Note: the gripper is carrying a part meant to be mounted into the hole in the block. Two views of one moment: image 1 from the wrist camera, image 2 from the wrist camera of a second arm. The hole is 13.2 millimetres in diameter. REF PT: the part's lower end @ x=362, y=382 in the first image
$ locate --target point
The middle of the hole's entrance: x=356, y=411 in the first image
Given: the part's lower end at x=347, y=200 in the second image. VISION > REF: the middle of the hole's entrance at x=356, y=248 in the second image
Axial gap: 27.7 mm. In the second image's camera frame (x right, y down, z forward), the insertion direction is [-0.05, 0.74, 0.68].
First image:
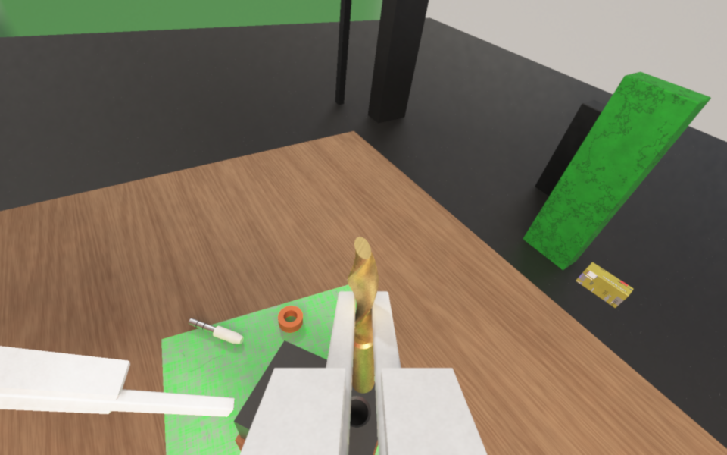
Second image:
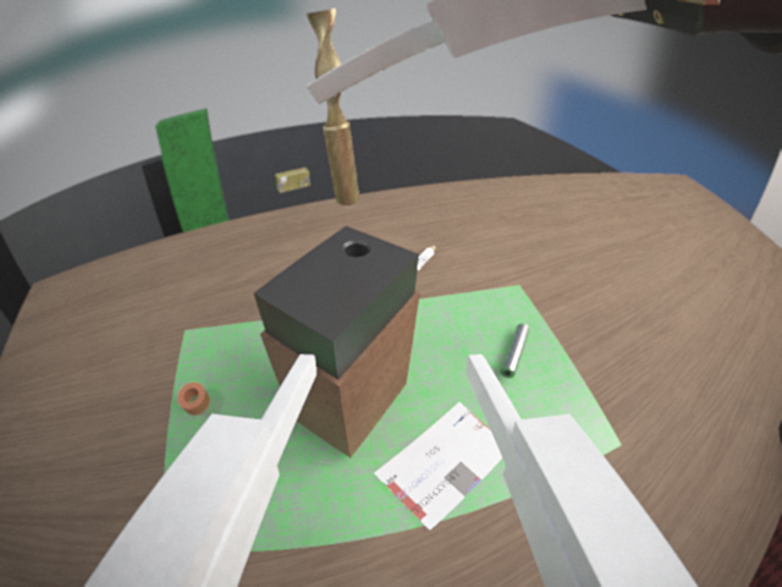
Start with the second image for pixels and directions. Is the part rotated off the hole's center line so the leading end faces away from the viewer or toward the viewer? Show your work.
If it were straight, the part would be seen about 63° from end-on
It's seen about 59° from end-on
Its tail end leans 63 - 59 = 4° toward the viewer, so its leading end points away from the viewer
Answer: away
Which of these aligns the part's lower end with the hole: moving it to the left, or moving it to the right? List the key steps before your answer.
Leading end at x=347, y=200, hole at x=356, y=248
Gap along the axis ≈ 27.7 mm
Pushed straight in, it lands at x=349, y=247
Its miss has a component of 7.2 px to the left
Scale that way ≈ 1.88 px/mm
Offset = 7.2 / 1.88 = 3.8 mm
Answer: right
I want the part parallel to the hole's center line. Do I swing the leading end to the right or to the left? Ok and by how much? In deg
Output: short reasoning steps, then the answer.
Leading end at x=347, y=200
50 mm back along its center line: x=332, y=102
If it were straight, that would be at x=346, y=99
The difference has a component of 13.7 px to the left
At about 2.39 px/mm, that's 13.7 / 2.39 = 5.7 mm
Its tail end leans asin(5.7 / 50) = 7° that way, so its leading end points to the right
Answer: 7° left
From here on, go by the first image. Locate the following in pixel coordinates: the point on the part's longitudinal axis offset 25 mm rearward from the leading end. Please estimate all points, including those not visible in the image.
x=362, y=355
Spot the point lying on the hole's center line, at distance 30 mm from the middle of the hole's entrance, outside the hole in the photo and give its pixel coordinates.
x=362, y=389
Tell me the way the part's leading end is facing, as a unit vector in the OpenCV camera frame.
[0.00, 0.78, 0.63]
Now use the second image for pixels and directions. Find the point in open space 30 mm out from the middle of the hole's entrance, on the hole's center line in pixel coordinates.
x=355, y=197
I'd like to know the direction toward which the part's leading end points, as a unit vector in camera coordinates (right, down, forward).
[0.06, 0.67, 0.74]
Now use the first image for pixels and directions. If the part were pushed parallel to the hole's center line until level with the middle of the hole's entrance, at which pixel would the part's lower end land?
x=357, y=403
